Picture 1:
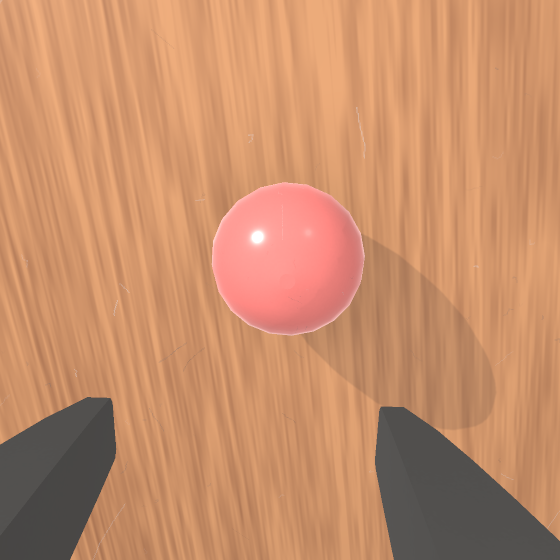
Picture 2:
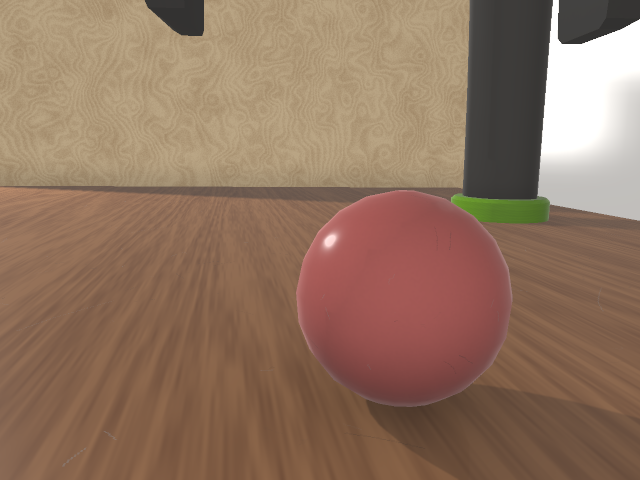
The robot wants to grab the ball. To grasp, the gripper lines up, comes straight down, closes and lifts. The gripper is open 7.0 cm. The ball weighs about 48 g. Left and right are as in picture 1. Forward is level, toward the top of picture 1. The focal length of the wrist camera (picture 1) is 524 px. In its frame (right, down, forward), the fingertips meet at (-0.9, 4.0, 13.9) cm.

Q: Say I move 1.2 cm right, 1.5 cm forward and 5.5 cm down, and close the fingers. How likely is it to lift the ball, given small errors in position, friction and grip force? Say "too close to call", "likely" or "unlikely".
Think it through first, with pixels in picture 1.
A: Open fingertips: (192, 304) and (388, 310)
Their height above the table: 3.0 cm
Way in: clear.
The fingers overlap it by 2.2 cm from their tips.
Width at the pads: 4.8 cm
Once gripped, the pads press on it about 20° from head-on.
Weight: about 48 g
Center of mass: (287, 259), 1.7 cm horizontally from the middle of where it's gripped
The pads can hold that.
Answer: likely
